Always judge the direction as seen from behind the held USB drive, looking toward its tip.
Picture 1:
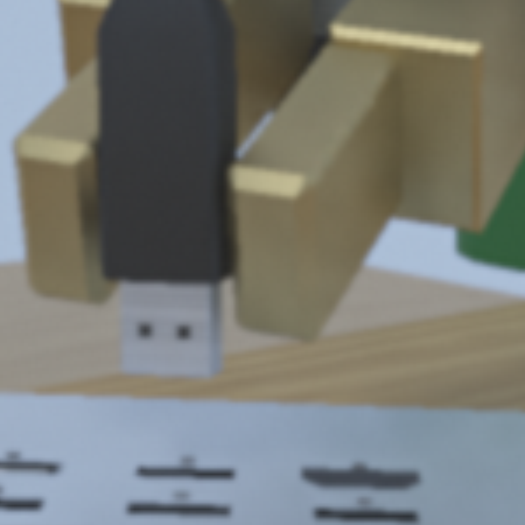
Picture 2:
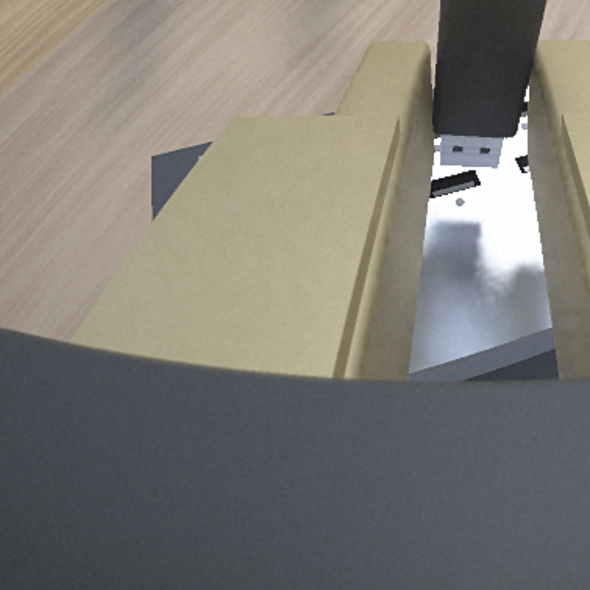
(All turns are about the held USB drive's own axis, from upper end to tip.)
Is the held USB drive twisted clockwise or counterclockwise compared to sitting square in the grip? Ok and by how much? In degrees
0°
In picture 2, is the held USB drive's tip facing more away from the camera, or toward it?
Away
